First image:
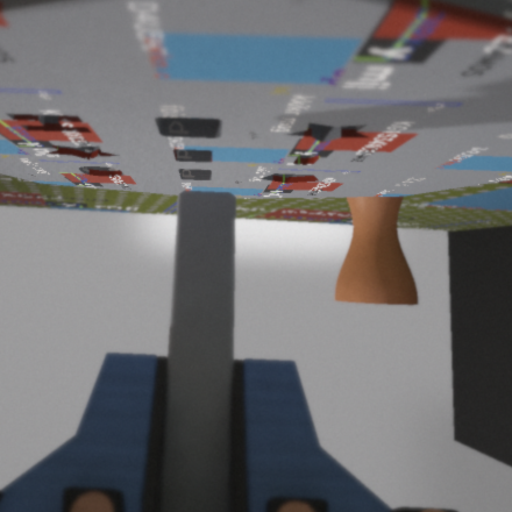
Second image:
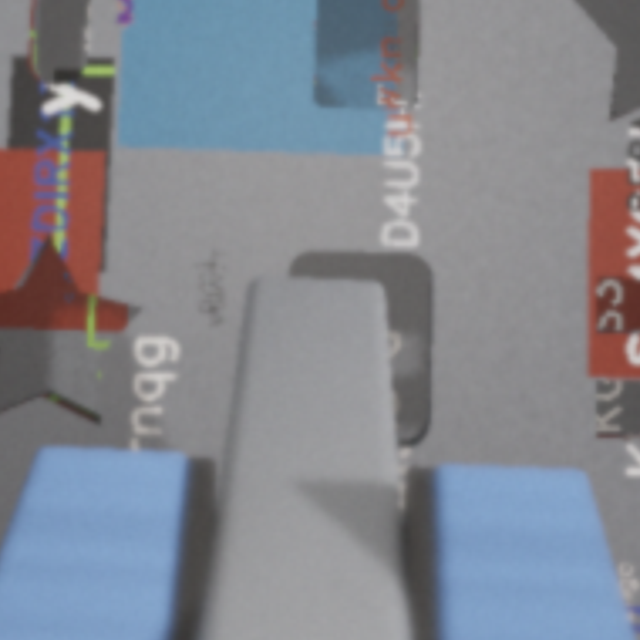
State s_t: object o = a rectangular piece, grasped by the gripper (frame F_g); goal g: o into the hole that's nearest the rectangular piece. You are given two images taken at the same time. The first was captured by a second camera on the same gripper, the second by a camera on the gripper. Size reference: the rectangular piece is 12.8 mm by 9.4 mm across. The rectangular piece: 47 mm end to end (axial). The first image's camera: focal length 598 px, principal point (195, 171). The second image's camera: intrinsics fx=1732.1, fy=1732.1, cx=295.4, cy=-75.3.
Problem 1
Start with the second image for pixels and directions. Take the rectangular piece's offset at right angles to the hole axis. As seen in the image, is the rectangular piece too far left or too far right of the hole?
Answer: Too far left

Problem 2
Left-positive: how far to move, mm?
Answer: -3.4 mm

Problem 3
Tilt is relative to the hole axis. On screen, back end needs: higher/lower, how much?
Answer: Higher, 17.1°

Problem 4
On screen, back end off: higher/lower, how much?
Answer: Lower, 17.1°
